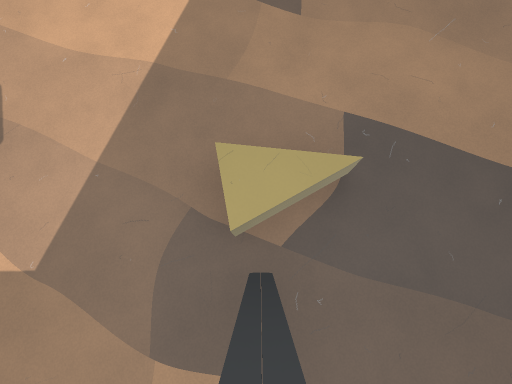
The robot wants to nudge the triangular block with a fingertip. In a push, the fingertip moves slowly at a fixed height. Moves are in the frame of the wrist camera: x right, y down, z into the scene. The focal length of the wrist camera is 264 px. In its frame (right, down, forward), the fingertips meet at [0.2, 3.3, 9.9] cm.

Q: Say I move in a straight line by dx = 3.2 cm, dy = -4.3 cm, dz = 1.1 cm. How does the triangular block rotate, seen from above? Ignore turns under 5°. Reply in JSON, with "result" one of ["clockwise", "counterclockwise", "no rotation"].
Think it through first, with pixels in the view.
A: The push goes from [260, 279] to [338, 167].
In the view, it goes mostly up.
The center of mass is at [269, 182].
The push's line passes right of the center of mass.
Pushing up, right of the center of mass, turns it counterclockwise.
Answer: {"result": "counterclockwise"}
